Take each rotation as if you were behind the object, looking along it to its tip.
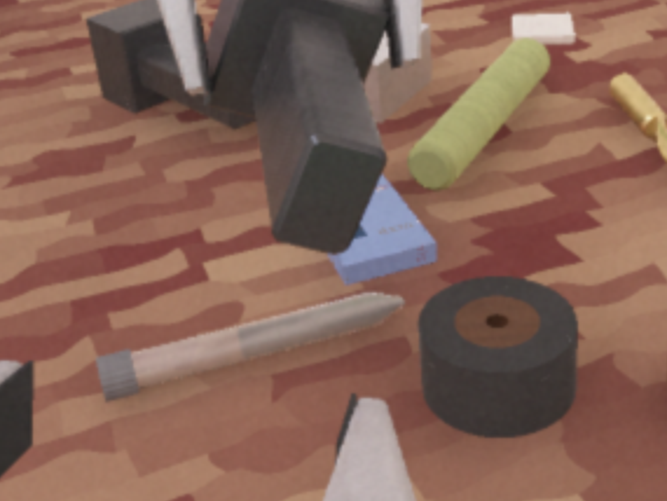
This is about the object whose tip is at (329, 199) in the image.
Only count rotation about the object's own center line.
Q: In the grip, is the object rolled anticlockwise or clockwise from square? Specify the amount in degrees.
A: anticlockwise, 25°
